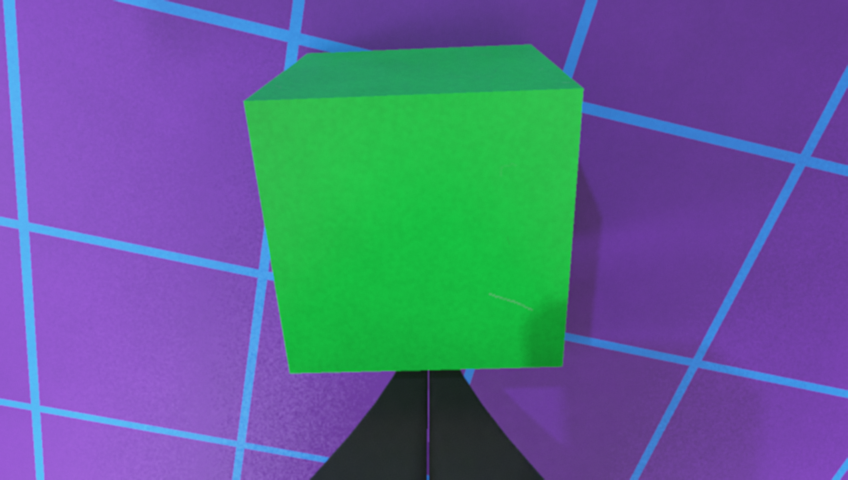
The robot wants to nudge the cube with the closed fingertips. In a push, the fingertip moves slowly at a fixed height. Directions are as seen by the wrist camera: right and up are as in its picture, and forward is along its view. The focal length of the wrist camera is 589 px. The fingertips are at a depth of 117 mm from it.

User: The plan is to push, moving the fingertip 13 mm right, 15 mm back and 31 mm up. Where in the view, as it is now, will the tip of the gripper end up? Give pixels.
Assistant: (503, 198)

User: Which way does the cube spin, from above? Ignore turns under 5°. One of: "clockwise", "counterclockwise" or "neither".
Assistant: counterclockwise
